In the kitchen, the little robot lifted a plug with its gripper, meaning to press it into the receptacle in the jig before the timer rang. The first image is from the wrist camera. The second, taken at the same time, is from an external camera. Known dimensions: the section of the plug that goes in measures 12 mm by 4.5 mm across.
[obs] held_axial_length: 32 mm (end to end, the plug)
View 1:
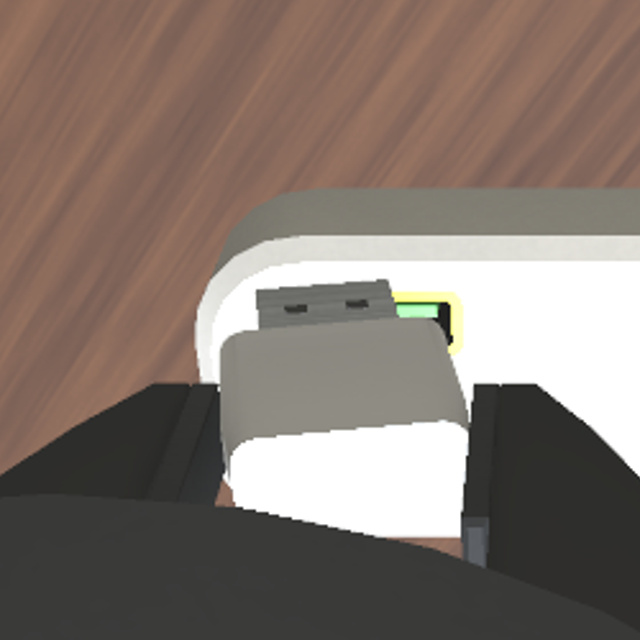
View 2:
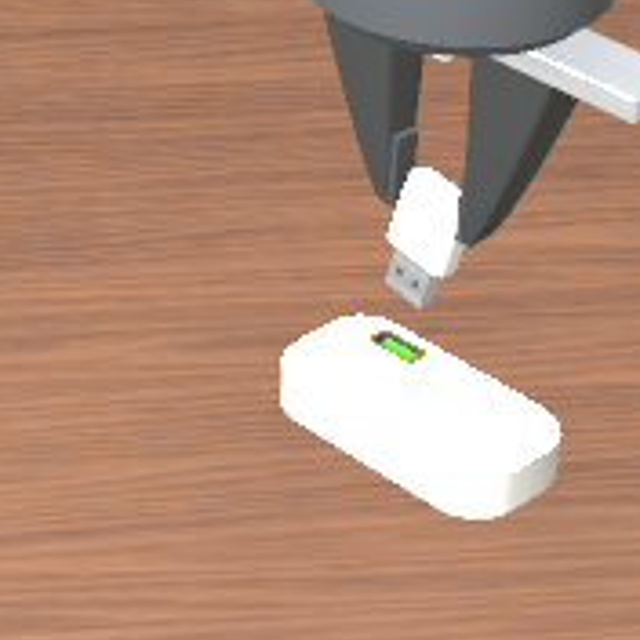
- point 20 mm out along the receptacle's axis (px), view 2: [403, 276]
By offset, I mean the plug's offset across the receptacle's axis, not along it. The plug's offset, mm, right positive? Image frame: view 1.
-6.1 mm
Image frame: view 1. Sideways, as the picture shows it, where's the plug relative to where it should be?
Too far left
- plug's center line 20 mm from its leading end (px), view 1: [341, 401]
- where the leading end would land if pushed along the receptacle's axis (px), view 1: [337, 258]
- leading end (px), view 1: [324, 306]
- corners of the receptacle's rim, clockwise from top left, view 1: [321, 300], [451, 300], [453, 346], [325, 346]
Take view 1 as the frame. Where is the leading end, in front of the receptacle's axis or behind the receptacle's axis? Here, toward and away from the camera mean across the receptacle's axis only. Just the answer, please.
in front
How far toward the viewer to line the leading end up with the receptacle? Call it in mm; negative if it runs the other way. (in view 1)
-5.6
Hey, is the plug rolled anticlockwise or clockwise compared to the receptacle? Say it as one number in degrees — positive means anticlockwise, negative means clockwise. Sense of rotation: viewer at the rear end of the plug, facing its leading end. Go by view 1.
0
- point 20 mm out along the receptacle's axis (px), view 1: [367, 429]
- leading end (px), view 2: [407, 293]
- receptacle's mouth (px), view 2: [398, 346]
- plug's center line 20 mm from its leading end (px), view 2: [429, 228]
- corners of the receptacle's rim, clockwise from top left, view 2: [371, 339], [386, 331], [424, 353], [410, 361]
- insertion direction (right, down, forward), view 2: [-0.01, 0.84, 0.55]
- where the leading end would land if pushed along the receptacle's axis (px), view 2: [404, 327]
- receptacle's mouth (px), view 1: [387, 323]
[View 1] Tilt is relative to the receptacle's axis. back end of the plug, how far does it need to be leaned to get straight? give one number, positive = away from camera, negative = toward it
+7°
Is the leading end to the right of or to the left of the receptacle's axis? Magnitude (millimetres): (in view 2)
1.1 mm right
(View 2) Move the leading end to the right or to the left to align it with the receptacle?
left
